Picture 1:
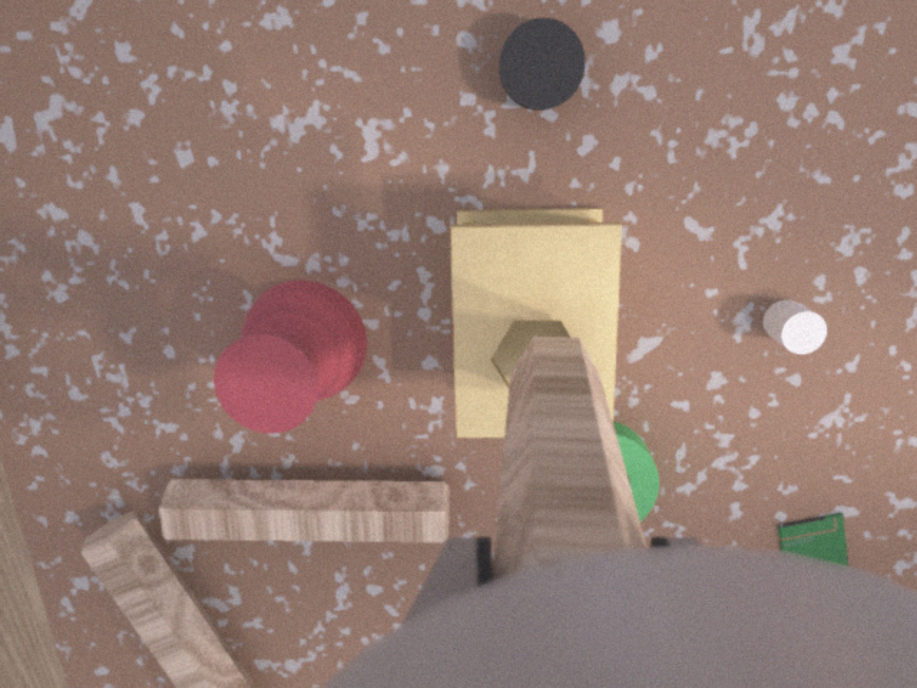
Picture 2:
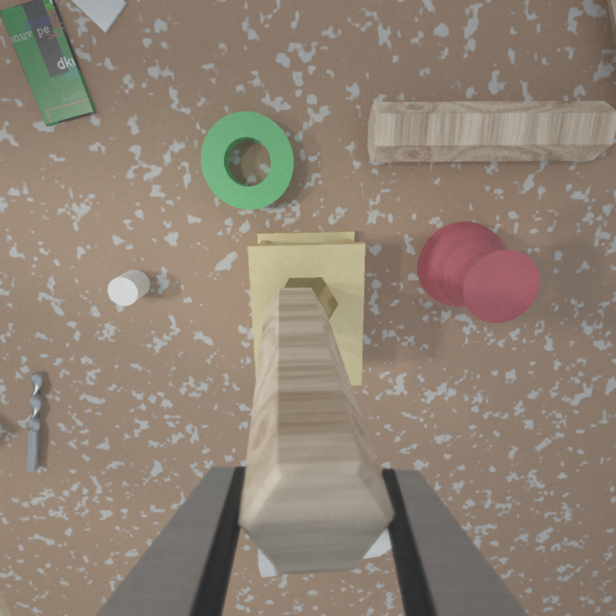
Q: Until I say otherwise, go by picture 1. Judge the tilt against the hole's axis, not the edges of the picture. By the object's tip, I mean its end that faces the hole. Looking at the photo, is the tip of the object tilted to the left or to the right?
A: To the right.

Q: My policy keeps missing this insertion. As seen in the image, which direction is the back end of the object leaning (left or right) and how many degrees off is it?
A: Left, 2.9 degrees

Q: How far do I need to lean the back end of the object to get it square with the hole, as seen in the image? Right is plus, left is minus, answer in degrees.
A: 2.9°

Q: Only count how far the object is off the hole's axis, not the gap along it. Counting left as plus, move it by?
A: 4 mm

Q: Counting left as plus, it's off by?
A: -4 mm

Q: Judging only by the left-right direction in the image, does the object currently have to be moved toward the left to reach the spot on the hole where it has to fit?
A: Yes

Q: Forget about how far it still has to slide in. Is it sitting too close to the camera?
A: No

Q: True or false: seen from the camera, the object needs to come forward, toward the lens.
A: True

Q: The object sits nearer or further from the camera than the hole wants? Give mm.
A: Further, 1 mm.
